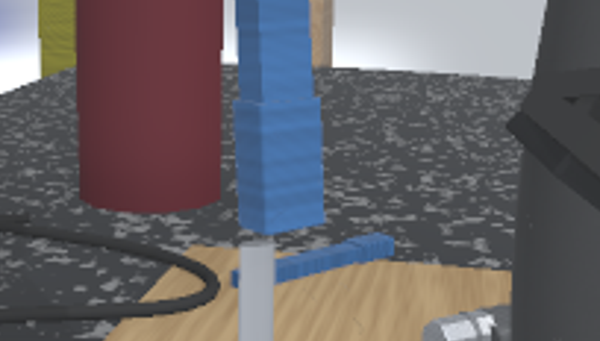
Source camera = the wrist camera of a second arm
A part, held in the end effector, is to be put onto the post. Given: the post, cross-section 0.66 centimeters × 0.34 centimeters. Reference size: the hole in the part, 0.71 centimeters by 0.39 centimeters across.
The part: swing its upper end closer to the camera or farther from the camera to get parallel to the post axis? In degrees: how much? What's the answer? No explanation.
Closer, 3 degrees

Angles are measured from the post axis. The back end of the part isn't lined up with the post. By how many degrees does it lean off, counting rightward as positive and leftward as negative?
-4°

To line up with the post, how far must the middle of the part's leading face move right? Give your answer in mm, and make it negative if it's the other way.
-4.0

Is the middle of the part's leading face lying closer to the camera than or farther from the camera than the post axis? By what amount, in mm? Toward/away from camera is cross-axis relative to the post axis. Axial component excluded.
Closer, 2.0 mm

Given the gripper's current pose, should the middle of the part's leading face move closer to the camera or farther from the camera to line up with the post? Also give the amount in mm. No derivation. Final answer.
Farther, 2.0 mm
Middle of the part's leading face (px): [281, 225]
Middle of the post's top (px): [257, 243]
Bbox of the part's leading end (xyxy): [237, 215, 326, 236]
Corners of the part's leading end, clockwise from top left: [237, 227], [296, 215], [326, 224], [266, 236]
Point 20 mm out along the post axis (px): [259, 124]
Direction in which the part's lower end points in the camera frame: [0.05, 0.95, 0.32]
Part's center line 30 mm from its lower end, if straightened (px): [286, 41]
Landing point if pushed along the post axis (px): [281, 247]
